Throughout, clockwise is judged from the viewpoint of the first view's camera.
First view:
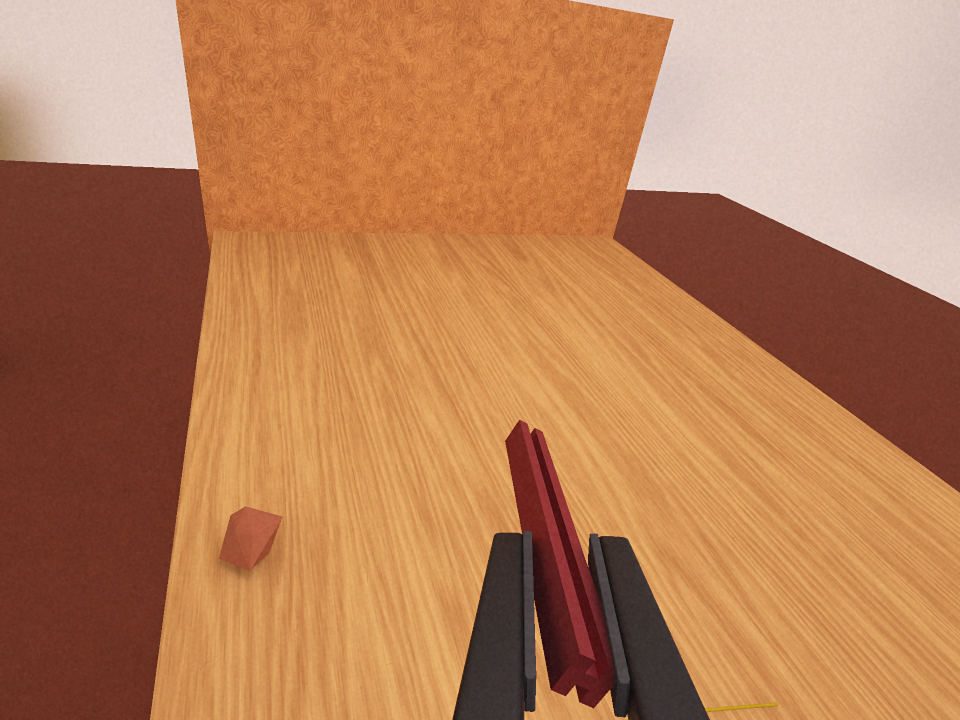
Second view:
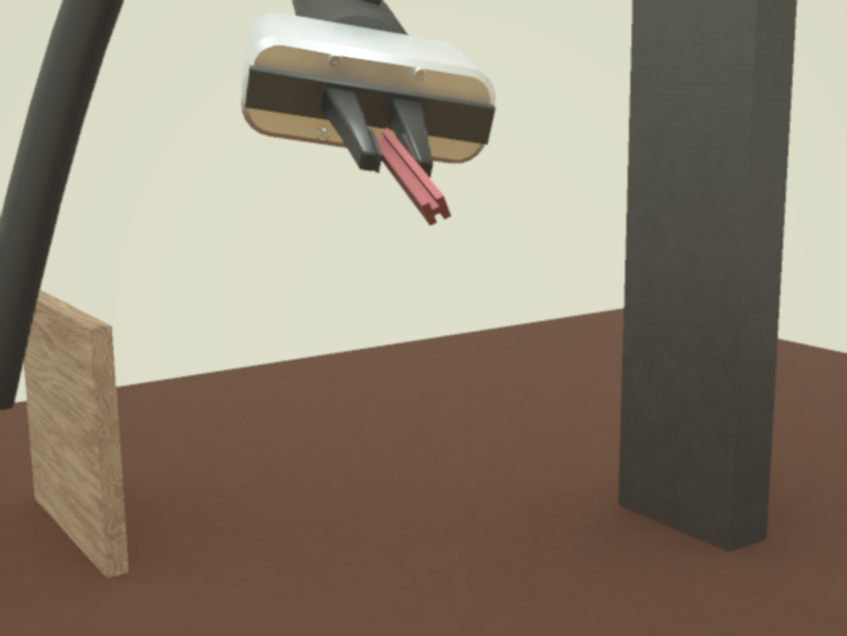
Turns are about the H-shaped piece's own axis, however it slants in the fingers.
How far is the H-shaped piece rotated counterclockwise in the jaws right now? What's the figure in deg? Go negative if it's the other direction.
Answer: -31.4
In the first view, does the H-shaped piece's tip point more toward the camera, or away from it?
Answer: Away
